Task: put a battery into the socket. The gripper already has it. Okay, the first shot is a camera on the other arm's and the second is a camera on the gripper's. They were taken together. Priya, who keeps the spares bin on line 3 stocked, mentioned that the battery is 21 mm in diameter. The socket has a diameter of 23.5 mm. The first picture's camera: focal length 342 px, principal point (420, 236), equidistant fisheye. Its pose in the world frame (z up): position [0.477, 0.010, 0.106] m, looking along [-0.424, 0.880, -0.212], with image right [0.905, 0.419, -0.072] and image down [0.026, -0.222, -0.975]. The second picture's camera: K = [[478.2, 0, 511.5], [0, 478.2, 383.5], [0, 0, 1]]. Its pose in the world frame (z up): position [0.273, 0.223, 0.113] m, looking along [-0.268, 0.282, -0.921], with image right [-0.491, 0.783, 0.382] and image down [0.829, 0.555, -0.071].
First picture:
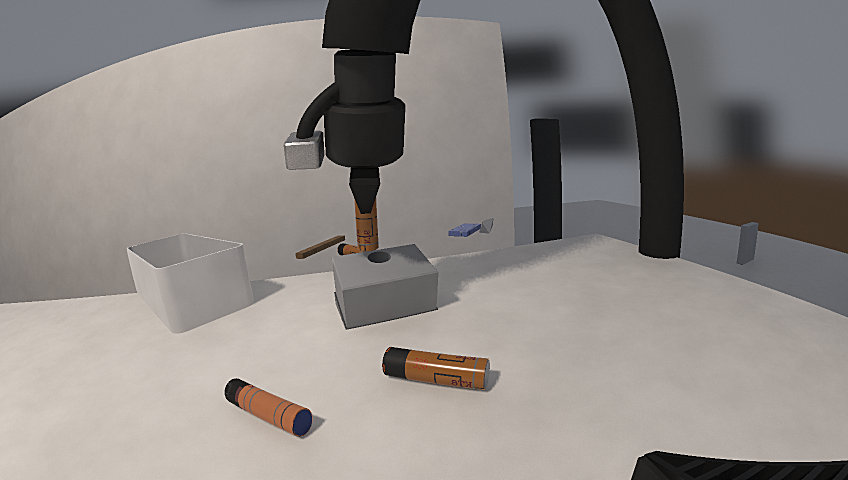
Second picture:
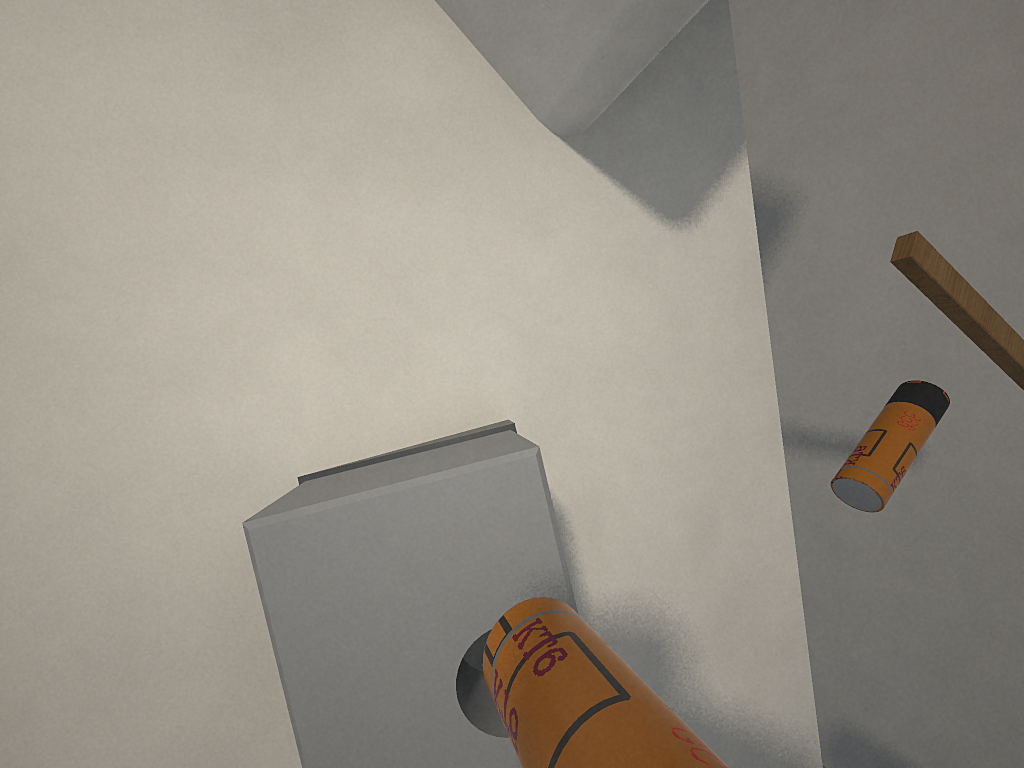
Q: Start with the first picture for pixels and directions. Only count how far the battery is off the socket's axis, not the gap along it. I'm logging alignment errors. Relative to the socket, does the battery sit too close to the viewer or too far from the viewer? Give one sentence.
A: It sits too far from the viewer.

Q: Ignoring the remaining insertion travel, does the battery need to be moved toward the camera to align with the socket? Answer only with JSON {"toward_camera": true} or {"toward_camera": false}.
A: {"toward_camera": true}

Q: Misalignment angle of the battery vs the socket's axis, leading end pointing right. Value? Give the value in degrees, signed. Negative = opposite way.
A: 1

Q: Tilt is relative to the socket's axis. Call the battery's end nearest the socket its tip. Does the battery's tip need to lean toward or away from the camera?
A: It needs to lean away from the camera.

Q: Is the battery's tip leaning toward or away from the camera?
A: It's leaning toward the camera.
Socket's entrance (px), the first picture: (379, 257)
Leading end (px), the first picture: (368, 247)
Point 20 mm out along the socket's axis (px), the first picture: (378, 239)
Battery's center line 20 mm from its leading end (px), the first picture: (366, 228)
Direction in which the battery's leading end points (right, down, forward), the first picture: [0.01, 0.95, 0.30]
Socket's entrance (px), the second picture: (512, 680)
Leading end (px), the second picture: (536, 652)
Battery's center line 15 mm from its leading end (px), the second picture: (568, 700)
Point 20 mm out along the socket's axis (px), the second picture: (530, 752)
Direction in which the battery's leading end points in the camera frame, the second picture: [-0.29, 0.03, 0.96]
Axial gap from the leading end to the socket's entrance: 9.2 mm
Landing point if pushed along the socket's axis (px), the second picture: (527, 628)
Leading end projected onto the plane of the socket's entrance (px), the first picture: (368, 256)
